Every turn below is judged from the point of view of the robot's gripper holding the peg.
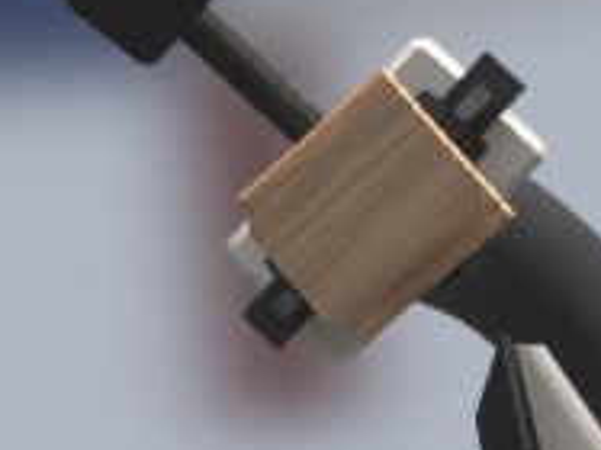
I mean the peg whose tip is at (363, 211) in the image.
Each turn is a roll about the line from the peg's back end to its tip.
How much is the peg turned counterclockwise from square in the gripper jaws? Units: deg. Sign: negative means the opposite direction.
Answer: 6
